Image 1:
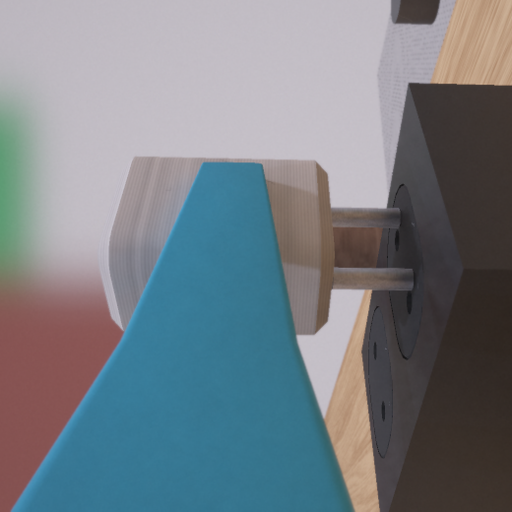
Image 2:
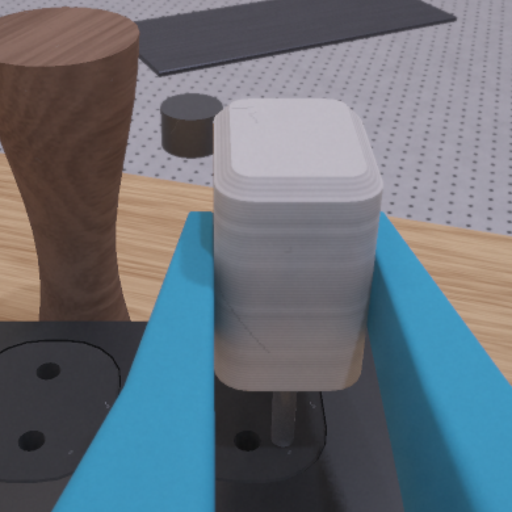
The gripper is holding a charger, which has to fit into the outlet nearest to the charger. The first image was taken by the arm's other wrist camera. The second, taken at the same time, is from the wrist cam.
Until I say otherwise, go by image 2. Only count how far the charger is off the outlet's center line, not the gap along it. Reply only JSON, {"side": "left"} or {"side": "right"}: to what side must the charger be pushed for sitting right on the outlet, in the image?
{"side": "left"}
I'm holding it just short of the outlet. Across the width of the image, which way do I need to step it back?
To the left.
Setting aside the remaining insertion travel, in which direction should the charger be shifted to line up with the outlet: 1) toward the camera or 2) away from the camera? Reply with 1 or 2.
1
